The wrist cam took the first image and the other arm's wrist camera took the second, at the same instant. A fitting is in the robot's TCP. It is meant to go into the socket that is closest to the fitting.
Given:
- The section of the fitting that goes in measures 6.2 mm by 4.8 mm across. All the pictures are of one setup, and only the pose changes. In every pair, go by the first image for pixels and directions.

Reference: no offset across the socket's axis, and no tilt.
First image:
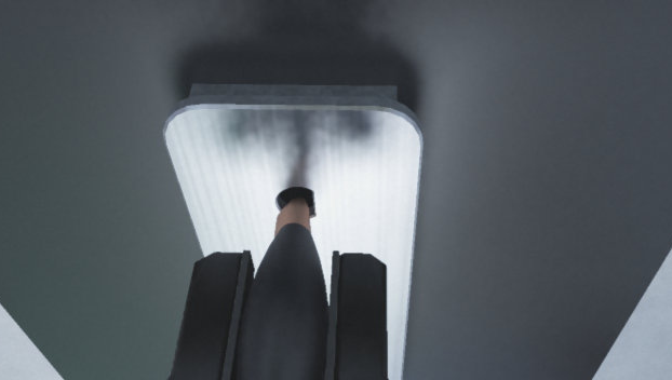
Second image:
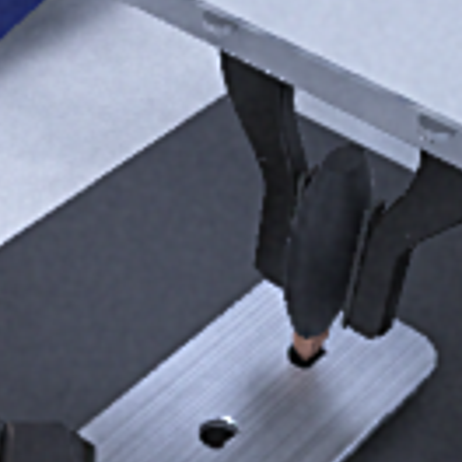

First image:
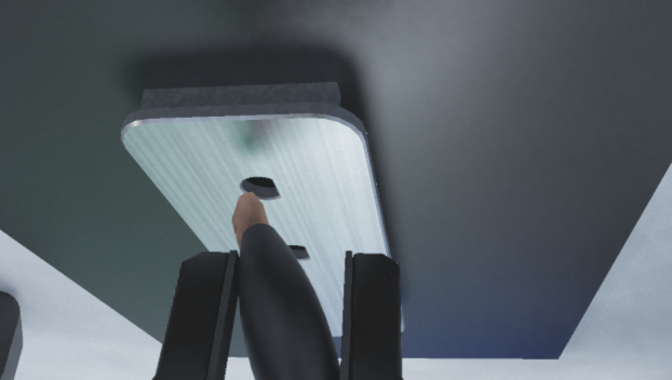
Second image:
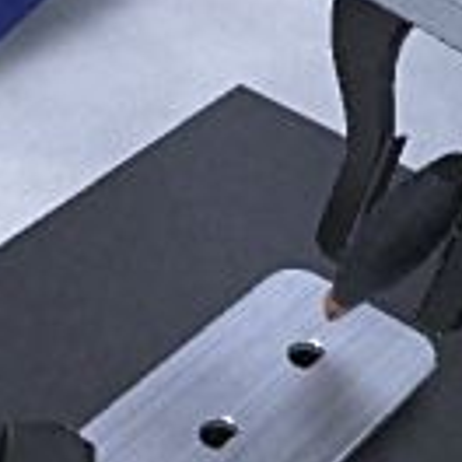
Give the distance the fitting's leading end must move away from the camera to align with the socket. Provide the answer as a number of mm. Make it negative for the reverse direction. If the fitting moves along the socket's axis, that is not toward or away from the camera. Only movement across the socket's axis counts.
6
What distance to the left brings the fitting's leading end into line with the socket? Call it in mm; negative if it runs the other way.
-2
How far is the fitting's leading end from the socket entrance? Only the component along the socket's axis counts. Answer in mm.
5 mm

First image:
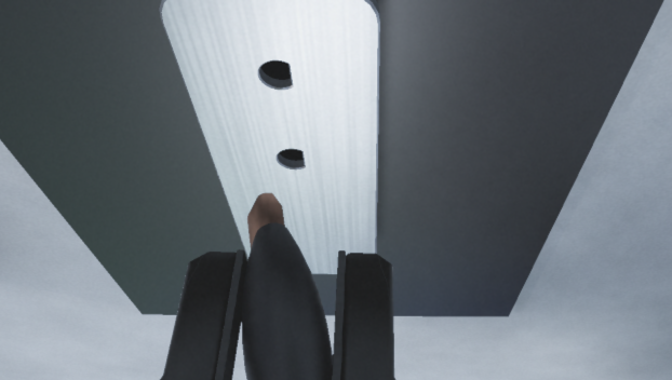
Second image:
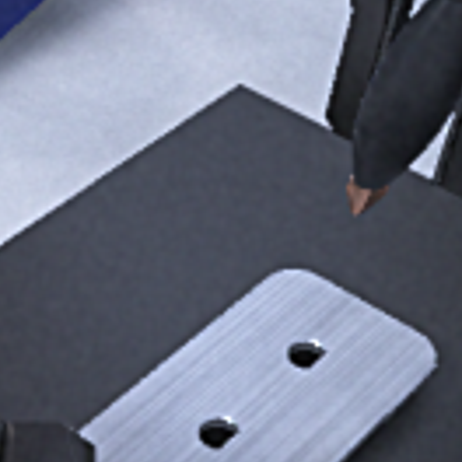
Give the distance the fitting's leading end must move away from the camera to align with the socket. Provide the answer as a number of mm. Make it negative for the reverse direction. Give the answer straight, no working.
5
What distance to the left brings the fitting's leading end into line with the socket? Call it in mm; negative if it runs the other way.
0
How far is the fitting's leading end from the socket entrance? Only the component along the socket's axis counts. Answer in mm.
28 mm
